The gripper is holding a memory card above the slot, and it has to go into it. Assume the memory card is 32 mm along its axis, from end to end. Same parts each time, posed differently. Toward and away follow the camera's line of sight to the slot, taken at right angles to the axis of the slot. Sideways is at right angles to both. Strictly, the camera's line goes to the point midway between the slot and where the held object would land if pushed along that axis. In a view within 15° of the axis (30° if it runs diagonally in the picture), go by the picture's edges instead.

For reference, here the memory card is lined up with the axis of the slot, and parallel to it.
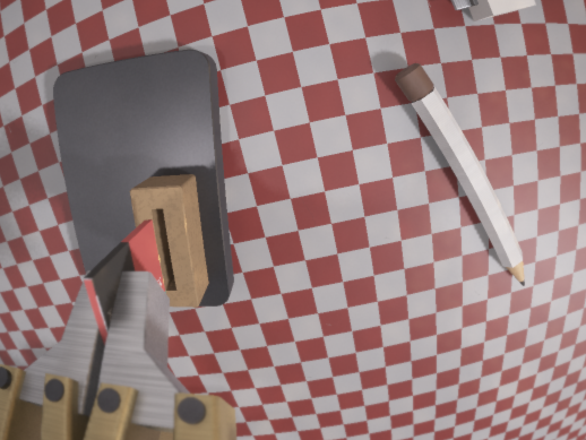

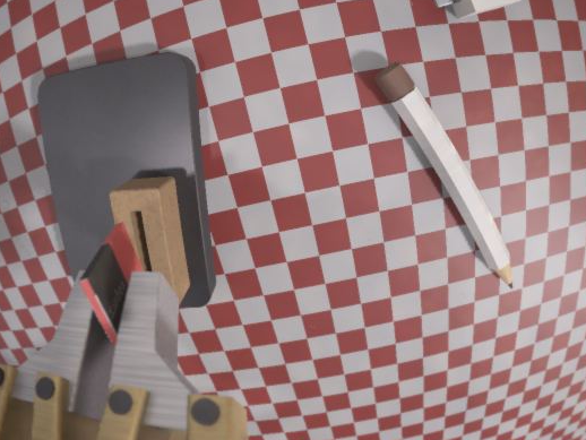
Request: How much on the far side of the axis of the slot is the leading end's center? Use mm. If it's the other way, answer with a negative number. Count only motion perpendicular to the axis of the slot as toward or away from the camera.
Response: -0.4

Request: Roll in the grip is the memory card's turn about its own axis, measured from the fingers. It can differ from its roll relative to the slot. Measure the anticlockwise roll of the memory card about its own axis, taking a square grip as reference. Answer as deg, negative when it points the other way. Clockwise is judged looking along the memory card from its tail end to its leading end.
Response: 11.3

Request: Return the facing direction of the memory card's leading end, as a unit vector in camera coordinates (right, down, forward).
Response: [-0.19, -0.35, 0.92]

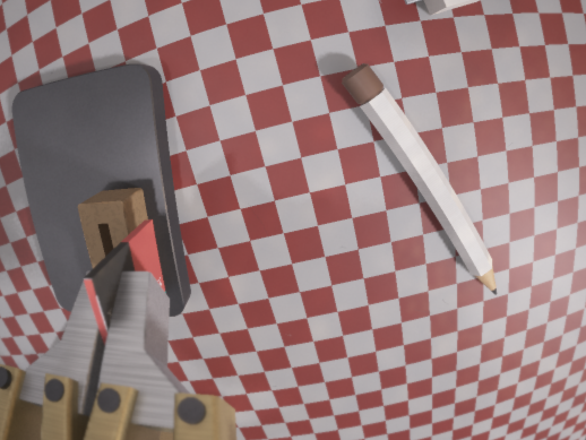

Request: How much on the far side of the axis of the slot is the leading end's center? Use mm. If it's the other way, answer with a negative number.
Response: -13.2

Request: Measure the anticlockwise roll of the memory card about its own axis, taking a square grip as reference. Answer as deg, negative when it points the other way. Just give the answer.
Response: 0.0

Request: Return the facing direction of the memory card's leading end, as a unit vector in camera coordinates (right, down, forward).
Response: [0.03, -0.37, 0.93]
